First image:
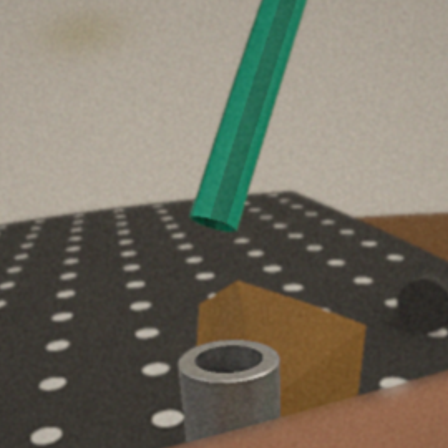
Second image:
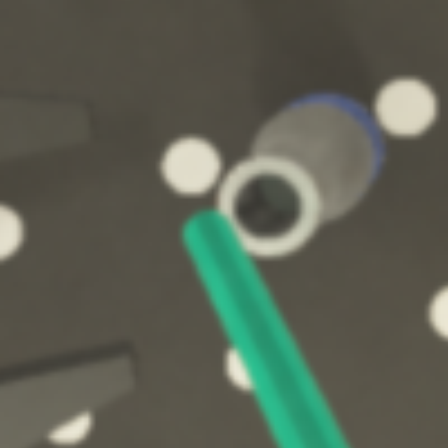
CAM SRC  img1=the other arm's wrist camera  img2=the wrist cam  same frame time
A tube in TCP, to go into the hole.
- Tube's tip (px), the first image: [212, 224]
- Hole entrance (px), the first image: [228, 358]
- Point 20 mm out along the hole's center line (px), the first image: [222, 259]
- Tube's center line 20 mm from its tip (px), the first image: [244, 121]
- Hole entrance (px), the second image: [267, 206]
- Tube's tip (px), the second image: [208, 231]
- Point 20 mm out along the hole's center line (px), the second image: [248, 226]
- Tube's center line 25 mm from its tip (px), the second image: [243, 303]
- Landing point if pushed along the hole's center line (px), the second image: [239, 203]
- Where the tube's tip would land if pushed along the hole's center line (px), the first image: [222, 370]
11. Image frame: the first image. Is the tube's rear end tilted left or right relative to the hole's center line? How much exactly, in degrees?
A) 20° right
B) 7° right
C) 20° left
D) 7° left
A
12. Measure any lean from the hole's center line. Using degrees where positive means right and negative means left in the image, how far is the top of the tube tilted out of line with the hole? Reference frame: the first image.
20°
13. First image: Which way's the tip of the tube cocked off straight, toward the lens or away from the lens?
Toward
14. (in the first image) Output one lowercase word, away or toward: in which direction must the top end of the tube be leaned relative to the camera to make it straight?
toward
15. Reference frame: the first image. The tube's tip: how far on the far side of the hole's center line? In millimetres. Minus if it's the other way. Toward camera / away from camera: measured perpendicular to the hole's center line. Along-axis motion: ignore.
-5.4
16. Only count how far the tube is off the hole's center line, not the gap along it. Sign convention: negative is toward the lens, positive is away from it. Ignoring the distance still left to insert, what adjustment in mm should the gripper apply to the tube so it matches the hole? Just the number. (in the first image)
5.4
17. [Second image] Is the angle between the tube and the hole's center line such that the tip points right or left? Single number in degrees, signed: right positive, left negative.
-23
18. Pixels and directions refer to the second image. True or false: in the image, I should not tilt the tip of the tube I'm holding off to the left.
True
